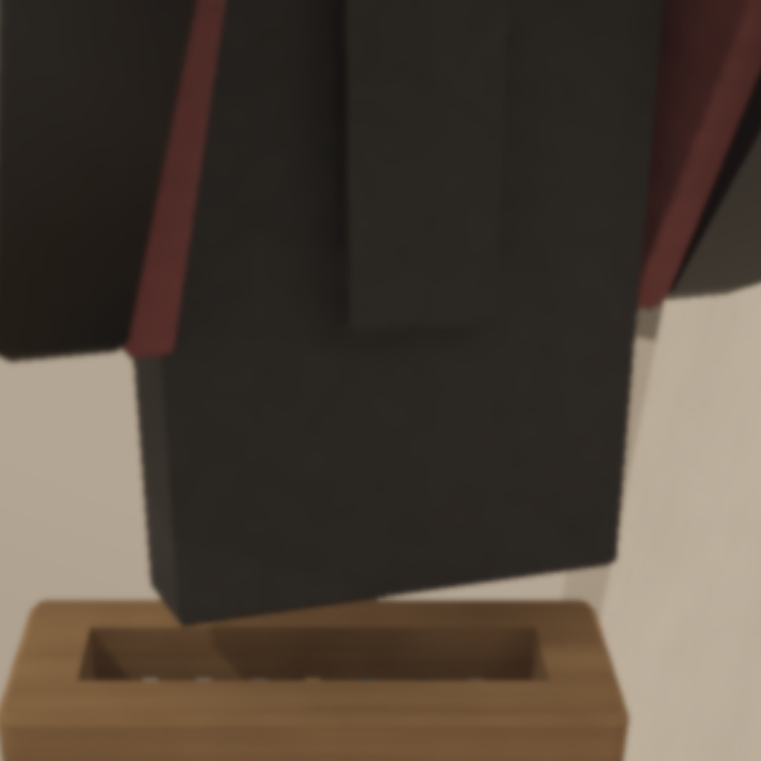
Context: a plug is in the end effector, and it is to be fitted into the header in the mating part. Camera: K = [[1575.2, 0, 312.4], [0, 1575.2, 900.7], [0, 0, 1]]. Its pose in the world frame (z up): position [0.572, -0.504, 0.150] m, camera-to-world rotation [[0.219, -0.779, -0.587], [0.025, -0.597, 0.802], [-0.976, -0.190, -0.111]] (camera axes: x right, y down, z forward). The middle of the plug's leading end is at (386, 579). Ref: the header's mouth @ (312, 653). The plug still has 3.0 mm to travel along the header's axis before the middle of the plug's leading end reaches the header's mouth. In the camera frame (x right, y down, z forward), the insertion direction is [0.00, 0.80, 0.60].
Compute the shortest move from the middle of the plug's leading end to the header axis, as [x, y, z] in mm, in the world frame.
[-0.7, -1.5, 3.2]
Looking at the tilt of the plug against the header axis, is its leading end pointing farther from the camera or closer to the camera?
Closer
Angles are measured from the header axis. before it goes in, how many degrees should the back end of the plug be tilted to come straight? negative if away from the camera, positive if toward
+5°
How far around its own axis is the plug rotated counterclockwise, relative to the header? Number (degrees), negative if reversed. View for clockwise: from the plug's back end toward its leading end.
+19
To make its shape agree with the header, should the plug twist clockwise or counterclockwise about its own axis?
Clockwise
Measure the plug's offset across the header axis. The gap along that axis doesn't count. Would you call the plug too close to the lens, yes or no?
No
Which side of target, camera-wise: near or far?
Far.
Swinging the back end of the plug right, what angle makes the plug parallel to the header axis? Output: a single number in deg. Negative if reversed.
+1
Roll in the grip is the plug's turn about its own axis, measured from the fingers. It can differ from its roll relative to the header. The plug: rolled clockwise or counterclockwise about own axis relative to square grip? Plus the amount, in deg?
Clockwise, 9°
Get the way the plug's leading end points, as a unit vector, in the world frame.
[-0.97, -0.09, -0.24]
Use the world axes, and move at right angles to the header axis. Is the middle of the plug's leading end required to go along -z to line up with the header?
No
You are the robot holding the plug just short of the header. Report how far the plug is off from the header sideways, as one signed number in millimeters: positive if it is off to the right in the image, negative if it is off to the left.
+3.3 mm
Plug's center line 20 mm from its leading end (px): (387, 78)
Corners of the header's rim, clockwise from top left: (90, 626), (535, 626), (549, 681), (76, 681)
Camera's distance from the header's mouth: 7.2 cm
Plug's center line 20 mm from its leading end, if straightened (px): (400, 84)
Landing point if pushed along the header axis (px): (384, 638)
